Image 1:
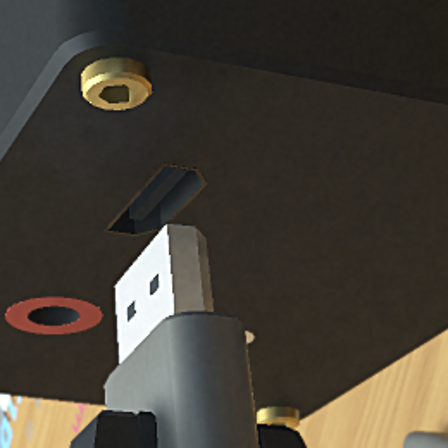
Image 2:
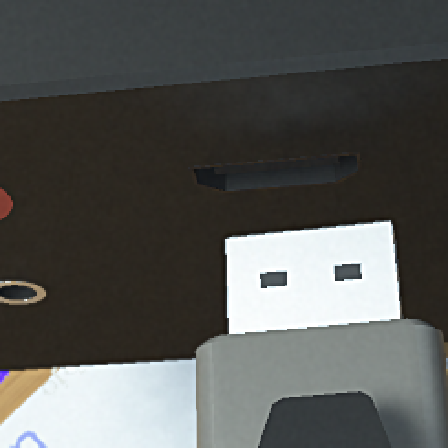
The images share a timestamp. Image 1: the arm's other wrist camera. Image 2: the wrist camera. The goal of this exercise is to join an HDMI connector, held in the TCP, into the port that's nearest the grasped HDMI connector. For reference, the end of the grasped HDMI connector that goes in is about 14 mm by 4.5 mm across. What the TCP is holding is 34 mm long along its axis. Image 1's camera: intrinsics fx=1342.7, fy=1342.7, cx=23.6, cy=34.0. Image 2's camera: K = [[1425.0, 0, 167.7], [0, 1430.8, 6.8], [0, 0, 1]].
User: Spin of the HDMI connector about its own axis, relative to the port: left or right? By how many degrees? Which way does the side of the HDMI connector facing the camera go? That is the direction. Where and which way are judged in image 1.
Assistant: Left, 3 deg
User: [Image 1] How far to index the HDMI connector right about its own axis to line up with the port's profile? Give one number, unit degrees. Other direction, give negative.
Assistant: 3
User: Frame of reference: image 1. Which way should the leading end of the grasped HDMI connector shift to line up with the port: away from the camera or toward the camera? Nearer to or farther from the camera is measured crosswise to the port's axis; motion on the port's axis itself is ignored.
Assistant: Away
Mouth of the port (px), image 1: (158, 202)
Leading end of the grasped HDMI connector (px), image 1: (162, 256)
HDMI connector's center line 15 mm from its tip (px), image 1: (176, 419)
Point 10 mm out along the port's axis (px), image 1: (164, 301)
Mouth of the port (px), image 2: (276, 174)
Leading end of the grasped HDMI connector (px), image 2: (311, 237)
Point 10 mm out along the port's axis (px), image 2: (281, 280)
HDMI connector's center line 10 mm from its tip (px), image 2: (318, 352)
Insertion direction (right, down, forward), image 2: [0.00, -0.83, 0.55]
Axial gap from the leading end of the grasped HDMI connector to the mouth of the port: 6.9 mm
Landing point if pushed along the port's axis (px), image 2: (307, 165)
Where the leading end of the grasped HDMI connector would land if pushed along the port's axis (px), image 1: (158, 188)
